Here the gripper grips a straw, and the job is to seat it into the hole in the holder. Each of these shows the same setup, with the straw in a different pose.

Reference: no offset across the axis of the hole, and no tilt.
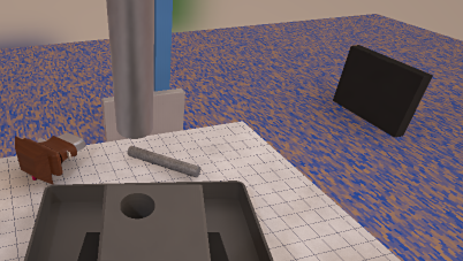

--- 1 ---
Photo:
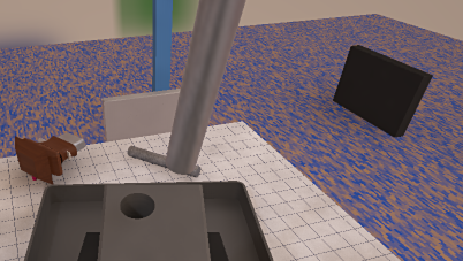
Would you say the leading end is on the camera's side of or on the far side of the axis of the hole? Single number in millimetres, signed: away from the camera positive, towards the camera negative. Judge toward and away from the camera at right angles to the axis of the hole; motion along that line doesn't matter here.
6.5

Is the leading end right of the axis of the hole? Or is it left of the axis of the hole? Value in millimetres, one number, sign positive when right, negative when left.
11.6

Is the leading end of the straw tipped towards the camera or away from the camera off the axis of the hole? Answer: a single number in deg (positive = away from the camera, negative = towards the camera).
2

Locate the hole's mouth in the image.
(137, 205)

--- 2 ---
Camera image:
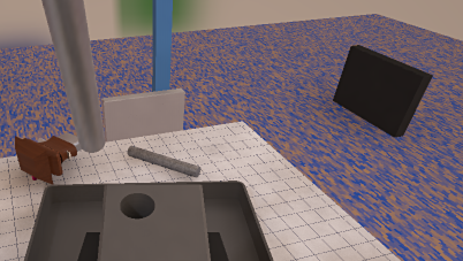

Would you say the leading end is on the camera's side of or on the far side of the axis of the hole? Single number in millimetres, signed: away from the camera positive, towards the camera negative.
27.5

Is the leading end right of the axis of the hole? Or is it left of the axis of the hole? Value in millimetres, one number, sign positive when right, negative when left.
-11.6

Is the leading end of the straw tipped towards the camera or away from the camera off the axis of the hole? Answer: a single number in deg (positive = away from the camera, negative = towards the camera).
16

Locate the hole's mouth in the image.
(137, 205)

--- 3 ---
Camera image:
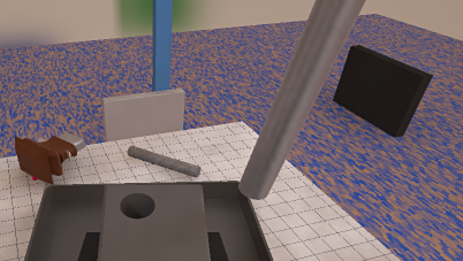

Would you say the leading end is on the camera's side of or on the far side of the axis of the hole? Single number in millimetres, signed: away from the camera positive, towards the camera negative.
6.4

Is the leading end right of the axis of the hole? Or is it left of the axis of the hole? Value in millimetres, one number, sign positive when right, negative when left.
31.3

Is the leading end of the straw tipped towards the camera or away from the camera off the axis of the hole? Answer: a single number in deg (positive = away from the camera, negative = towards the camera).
-7

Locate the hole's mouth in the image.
(137, 205)

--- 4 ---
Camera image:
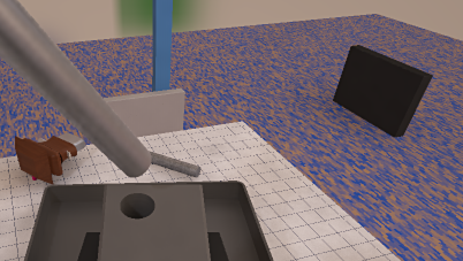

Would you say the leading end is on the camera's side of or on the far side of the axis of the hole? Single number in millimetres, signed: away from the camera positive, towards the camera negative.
2.1

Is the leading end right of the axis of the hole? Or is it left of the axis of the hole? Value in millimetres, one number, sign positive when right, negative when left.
0.3

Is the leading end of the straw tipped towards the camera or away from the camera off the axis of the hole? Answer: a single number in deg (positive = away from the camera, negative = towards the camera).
15

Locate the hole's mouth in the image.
(137, 205)

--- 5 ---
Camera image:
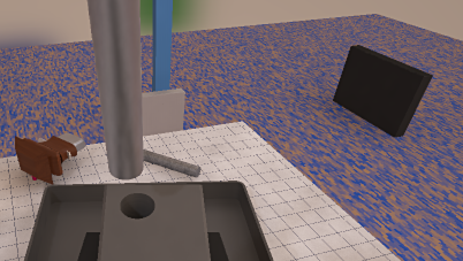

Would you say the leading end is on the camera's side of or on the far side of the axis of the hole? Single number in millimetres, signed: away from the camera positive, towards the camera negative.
-4.4

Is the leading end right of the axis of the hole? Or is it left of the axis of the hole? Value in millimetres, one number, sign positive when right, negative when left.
-2.5

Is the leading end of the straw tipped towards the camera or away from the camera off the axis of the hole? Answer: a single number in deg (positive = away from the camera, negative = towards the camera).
2

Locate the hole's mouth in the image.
(137, 205)

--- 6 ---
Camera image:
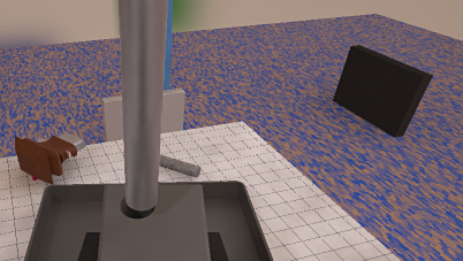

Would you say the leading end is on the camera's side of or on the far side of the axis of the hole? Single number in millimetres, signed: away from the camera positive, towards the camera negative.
-4.1

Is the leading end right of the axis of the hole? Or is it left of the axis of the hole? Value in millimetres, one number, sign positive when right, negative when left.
1.2

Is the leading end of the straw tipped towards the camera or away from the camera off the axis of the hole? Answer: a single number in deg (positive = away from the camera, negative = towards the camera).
-2

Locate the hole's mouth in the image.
(137, 205)

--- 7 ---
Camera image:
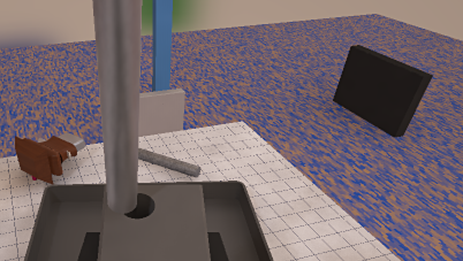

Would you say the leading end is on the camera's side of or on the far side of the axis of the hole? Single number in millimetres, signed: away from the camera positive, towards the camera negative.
1.2

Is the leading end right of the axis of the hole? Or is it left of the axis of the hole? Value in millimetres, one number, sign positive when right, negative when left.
-4.2

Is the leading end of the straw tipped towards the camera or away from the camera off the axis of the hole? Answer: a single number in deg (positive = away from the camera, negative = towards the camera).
3

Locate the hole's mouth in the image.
(137, 205)
